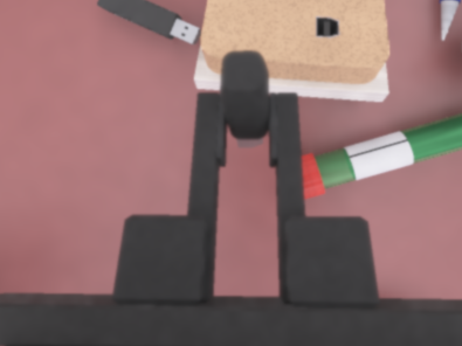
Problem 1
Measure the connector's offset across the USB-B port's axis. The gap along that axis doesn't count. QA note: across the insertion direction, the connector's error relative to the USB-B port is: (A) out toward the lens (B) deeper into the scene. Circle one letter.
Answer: A
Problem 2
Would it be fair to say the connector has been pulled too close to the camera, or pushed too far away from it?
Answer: pulled
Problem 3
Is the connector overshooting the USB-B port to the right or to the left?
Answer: left
